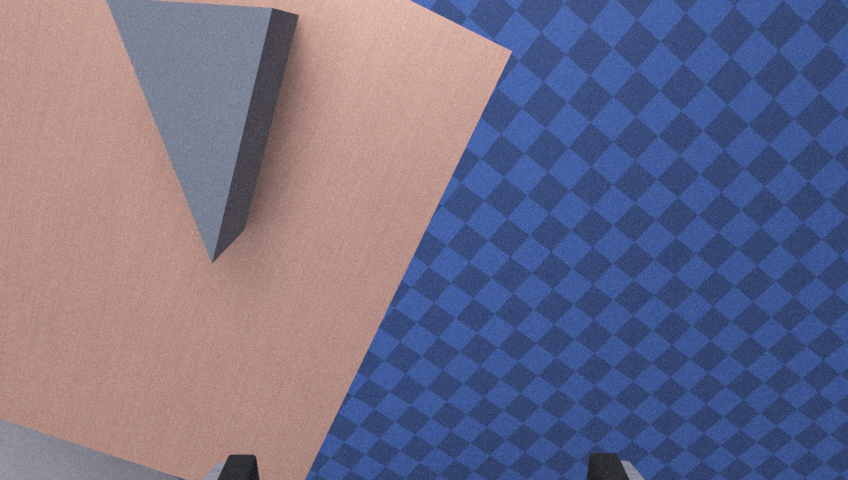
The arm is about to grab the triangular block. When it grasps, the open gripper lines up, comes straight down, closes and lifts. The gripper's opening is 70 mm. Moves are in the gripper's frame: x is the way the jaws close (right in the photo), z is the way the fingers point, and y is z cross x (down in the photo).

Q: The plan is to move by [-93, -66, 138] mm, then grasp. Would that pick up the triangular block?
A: Yes

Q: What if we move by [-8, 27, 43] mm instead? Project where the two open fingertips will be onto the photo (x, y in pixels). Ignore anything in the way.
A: [282, 433] and [509, 432]

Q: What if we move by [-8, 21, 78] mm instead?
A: [305, 355] and [497, 354]

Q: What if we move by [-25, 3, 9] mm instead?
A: [166, 454] and [467, 452]

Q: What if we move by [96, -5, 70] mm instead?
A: [603, 302] and [811, 301]

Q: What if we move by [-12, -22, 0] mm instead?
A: [186, 384] and [538, 383]

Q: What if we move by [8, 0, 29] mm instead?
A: [322, 388] and [585, 387]
